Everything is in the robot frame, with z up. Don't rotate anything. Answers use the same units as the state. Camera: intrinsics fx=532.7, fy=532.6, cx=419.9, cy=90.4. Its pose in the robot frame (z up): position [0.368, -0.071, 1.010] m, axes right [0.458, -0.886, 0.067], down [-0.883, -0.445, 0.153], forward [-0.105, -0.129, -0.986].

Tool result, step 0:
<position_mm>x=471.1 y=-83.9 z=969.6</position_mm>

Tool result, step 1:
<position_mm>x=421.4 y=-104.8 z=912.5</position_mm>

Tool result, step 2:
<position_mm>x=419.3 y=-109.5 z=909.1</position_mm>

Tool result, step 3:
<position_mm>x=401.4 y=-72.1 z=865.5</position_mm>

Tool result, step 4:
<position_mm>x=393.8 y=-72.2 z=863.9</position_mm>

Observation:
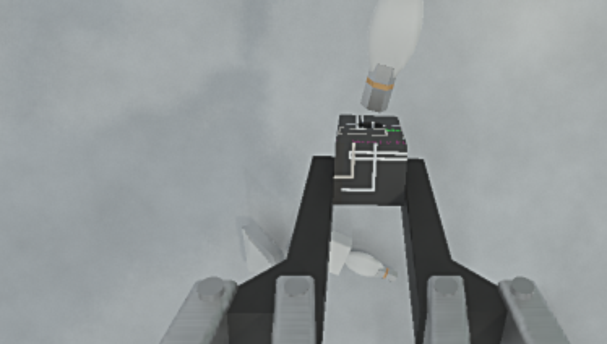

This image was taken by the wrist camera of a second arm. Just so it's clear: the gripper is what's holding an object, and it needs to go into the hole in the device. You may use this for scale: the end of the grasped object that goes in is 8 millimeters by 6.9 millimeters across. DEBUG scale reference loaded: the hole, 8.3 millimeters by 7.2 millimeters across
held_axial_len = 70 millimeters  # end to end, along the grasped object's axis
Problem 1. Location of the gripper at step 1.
x=421.4 y=-104.8 z=912.5

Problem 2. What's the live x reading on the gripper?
393.8 mm
